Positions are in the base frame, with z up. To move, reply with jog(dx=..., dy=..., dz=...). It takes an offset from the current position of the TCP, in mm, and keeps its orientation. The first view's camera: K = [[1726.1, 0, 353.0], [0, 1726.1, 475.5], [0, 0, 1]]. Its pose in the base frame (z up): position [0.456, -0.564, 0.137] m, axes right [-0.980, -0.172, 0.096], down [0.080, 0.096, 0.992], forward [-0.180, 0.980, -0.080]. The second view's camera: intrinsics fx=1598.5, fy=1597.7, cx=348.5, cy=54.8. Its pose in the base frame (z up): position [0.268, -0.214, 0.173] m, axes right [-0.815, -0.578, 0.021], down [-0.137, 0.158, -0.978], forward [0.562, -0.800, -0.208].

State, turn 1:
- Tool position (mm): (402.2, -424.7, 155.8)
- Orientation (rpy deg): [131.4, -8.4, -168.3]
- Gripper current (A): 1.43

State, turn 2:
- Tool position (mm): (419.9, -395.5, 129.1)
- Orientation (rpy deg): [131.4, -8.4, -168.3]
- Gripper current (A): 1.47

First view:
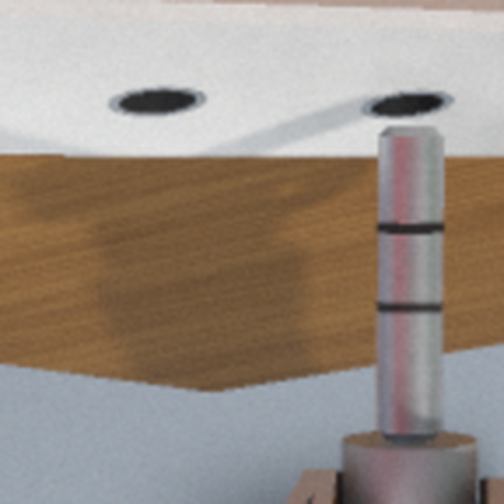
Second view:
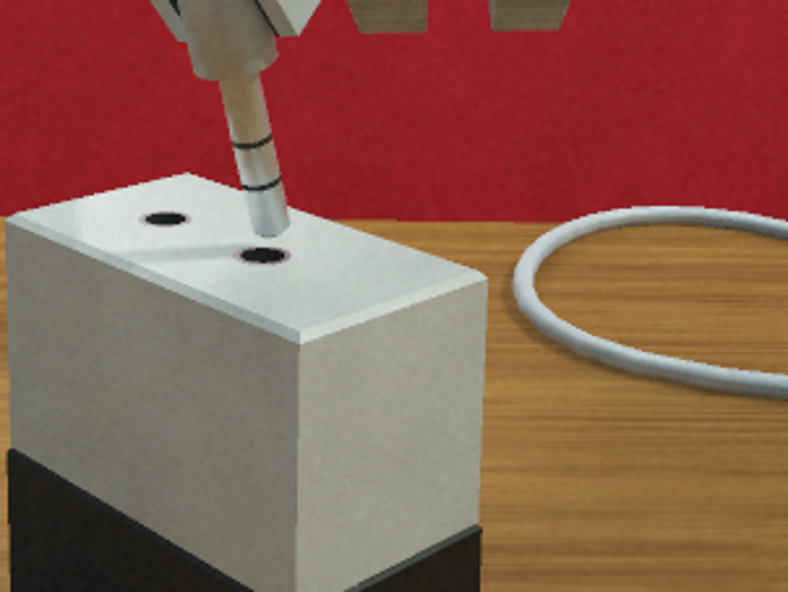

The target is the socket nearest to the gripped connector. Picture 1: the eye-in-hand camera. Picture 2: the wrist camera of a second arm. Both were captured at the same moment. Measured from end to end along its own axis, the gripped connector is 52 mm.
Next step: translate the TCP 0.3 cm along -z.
jog(dx=0.0, dy=0.0, dz=-3.0)
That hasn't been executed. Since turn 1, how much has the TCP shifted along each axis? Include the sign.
(17.7, 29.2, -26.7)
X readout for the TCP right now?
419.9 mm
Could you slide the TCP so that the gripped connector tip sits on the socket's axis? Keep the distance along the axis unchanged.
jog(dx=-0.7, dy=3.3, dz=0.0)
